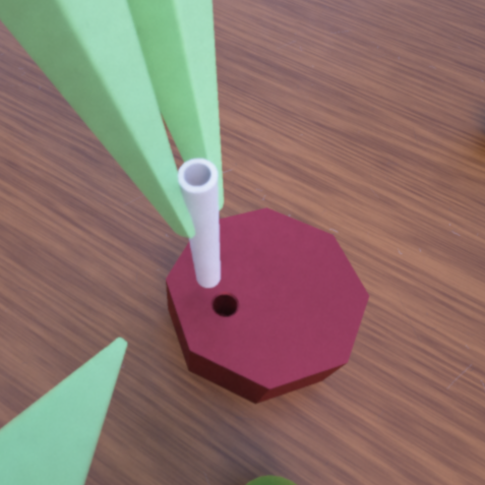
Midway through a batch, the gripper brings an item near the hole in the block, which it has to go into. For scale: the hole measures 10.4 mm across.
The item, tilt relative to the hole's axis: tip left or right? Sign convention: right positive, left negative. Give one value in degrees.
5
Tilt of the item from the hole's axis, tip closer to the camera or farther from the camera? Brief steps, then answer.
Tip at (208, 276)
50 mm back along its center line: (200, 202)
If it were straight, that would be at (221, 179)
The difference has a component of 23.4 px closer to the camera
At about 2.88 px/mm, that's 23.4 / 2.88 = 8.1 mm
Its rear end leans asin(8.1 / 50) = 9° that way, so its tip points farther from the camera
Answer: farther
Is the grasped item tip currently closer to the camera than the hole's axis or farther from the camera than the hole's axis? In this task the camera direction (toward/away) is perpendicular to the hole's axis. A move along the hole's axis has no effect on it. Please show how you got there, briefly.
Tip at (208, 276), hole at (225, 304)
Gap along the axis ≈ 11.9 mm
Pushed straight in, it lands at (206, 291)
Its miss has a component of 9.3 px farther from the camera
Scale that way ≈ 2.1 px/mm
Offset = 9.3 / 2.1 = 4.4 mm
Answer: farther
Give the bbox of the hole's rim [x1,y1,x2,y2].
[212, 293, 237, 315]
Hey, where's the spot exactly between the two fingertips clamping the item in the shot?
(201, 221)
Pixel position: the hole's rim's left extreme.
(213, 302)
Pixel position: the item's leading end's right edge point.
(220, 278)
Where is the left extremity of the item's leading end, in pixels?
(196, 274)
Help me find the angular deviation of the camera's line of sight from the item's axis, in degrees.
23
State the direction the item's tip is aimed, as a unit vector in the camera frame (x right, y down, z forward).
[0.06, 0.29, 0.96]
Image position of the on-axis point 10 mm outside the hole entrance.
(228, 292)
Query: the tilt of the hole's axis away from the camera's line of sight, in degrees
28
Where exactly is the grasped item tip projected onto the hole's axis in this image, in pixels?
(228, 290)
